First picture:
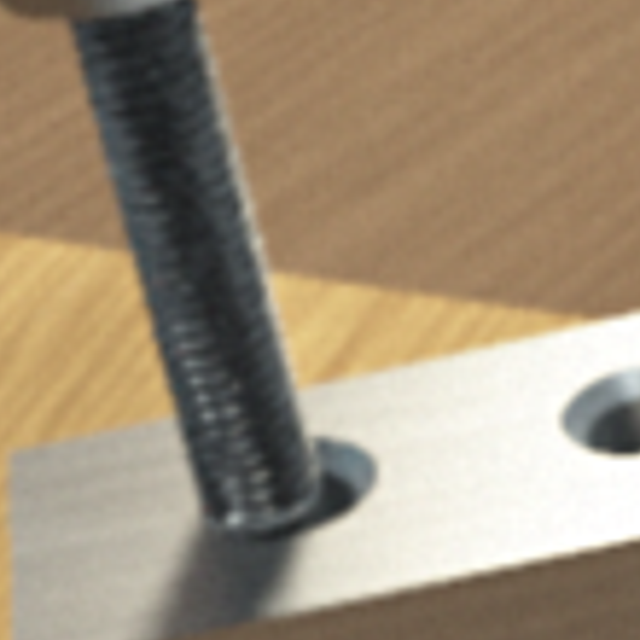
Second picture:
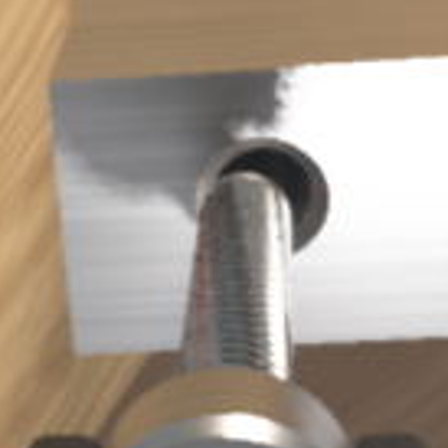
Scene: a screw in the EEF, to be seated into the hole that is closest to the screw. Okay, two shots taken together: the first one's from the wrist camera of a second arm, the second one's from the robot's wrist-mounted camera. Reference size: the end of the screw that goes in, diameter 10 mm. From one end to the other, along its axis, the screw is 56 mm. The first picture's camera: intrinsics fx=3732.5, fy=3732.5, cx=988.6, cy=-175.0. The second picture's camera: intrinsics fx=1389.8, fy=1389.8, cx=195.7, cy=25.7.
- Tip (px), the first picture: (262, 498)
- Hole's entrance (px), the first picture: (288, 487)
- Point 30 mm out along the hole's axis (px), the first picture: (219, 162)
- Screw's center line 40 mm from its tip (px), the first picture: (145, 60)
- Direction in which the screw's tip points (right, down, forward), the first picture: [0.14, 0.90, 0.40]
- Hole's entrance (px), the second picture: (263, 199)
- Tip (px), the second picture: (244, 212)
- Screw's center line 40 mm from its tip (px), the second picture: (233, 417)
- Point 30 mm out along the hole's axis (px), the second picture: (273, 338)
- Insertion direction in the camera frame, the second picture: [0.02, -0.29, 0.96]
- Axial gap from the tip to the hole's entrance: 0.3 mm
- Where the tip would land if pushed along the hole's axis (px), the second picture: (244, 211)
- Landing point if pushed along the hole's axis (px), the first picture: (263, 501)

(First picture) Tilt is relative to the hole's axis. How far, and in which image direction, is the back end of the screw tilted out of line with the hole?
2° to the left

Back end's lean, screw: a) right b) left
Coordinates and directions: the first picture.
b

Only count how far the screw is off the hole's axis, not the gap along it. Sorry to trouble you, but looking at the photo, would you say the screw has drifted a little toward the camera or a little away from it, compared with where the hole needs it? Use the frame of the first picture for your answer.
toward

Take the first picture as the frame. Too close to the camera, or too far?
Too close.
